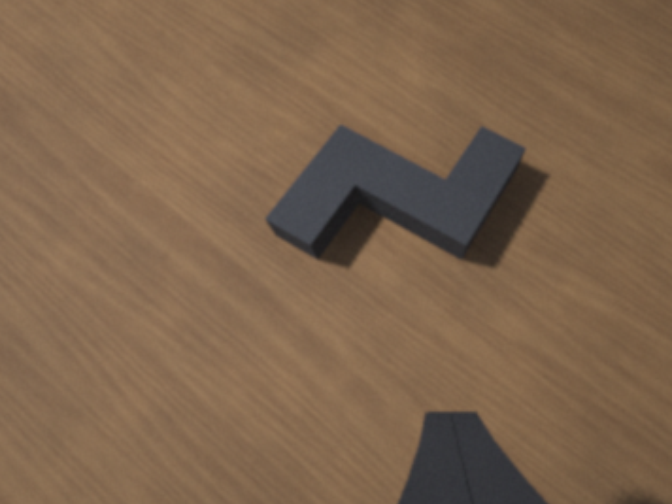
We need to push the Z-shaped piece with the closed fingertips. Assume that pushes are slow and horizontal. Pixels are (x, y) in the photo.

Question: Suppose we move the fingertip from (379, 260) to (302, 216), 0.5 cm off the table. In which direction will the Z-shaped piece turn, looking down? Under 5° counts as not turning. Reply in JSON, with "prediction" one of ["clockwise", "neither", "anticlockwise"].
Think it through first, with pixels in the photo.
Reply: In the photo, it goes mostly left.
The center of mass is at (400, 192).
The push's line passes below the center of mass.
Pushing left, below the center of mass, turns it clockwise.
Answer: {"prediction": "clockwise"}
